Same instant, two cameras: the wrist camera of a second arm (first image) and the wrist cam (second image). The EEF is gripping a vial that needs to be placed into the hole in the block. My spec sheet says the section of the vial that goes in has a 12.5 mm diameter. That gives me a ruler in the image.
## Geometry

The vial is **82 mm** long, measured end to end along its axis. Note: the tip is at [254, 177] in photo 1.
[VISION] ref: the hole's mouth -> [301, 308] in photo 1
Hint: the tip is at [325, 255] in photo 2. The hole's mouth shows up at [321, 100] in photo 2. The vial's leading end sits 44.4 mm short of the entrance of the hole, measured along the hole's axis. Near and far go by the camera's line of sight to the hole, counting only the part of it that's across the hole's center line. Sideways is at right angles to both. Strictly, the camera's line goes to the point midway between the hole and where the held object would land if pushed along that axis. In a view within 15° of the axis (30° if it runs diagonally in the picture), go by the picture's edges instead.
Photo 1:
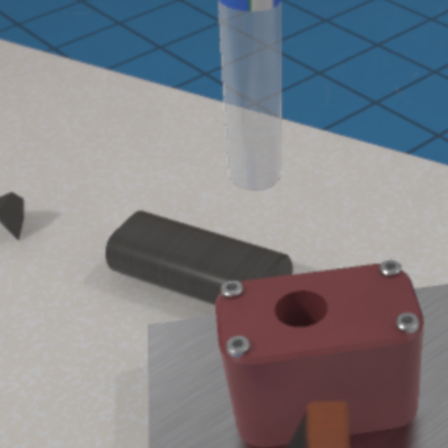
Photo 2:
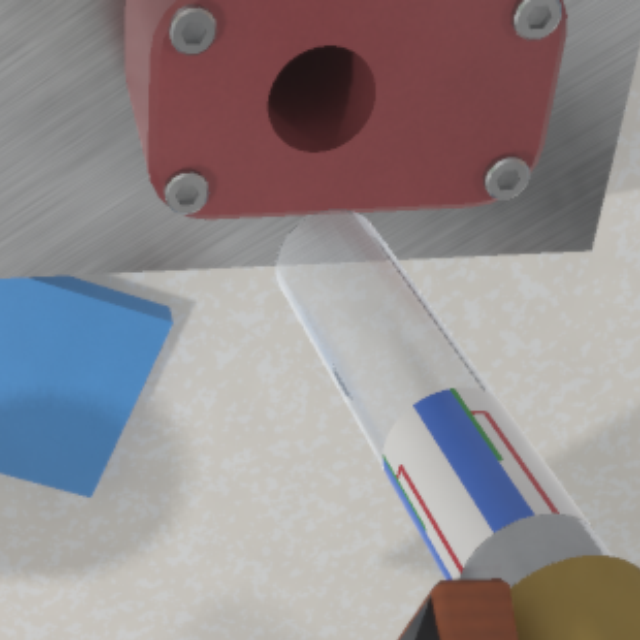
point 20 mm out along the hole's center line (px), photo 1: [295, 252]
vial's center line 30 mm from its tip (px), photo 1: [251, 50]
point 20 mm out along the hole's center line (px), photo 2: [351, 158]
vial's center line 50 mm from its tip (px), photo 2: [483, 502]
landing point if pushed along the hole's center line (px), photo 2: [263, 109]
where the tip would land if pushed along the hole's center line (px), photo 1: [273, 314]

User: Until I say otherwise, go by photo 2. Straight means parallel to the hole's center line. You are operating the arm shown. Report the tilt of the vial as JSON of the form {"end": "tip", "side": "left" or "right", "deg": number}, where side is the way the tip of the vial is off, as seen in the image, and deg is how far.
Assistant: {"end": "tip", "side": "left", "deg": 5}

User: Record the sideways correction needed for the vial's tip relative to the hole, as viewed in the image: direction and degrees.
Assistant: Right, 5°

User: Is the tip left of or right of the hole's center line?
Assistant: left

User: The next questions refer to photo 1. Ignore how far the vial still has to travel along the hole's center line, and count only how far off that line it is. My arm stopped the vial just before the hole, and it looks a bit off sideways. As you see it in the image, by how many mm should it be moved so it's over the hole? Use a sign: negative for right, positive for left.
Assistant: -8.0 mm
